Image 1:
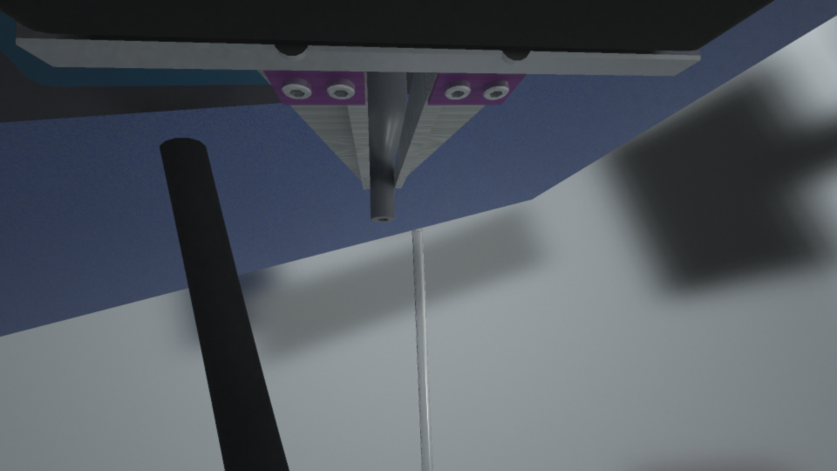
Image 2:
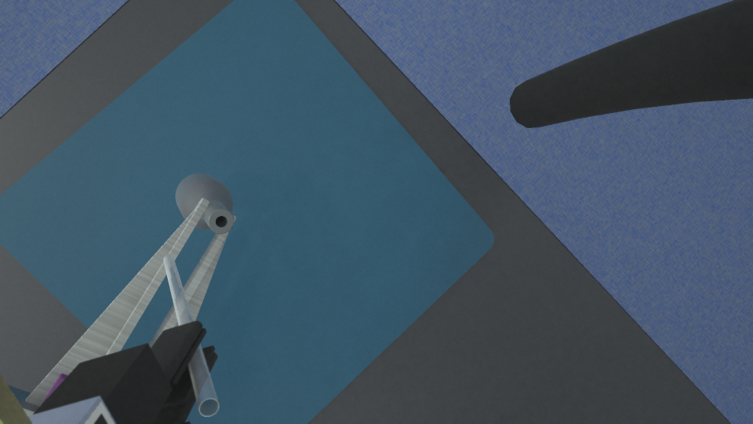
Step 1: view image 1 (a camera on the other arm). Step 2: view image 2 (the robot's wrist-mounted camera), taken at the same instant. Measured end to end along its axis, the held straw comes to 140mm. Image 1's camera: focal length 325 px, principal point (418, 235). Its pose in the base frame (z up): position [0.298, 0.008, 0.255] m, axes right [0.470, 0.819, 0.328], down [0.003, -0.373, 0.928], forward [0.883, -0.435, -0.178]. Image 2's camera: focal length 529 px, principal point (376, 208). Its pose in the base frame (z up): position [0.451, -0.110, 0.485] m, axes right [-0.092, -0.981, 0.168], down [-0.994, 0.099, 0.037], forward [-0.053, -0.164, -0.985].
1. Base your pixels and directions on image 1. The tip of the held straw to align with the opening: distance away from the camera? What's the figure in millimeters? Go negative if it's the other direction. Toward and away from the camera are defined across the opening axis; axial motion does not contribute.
24.8
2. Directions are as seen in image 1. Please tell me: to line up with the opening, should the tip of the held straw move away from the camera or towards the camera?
Away
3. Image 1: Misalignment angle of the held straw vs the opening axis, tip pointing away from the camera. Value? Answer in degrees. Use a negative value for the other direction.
0
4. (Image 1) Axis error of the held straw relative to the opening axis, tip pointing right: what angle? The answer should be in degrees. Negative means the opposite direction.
0
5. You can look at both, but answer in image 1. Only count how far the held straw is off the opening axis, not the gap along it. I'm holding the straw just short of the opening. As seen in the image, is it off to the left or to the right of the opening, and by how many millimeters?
To the right, 16.0 mm
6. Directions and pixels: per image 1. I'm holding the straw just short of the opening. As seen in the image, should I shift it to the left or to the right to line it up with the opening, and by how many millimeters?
To the left, 16.0 mm
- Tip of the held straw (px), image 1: (417, 230)
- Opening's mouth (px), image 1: (383, 219)
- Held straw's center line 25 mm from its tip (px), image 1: (419, 288)
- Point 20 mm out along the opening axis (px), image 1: (384, 258)
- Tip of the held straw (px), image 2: (168, 259)
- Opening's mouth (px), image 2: (221, 221)
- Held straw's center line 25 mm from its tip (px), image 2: (172, 273)
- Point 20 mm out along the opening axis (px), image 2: (227, 229)
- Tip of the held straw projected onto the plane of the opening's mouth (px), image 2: (167, 253)
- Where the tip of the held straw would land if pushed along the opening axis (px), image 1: (415, 204)
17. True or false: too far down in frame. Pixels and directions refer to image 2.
True
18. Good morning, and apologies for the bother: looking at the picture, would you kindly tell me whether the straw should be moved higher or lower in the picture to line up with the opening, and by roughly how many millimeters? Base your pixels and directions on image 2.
Higher, by 13.6 mm
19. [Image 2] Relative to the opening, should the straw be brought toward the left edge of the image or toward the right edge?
It should be brought toward the right edge.
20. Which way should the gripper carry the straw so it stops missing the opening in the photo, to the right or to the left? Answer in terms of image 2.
It should carry it to the right.
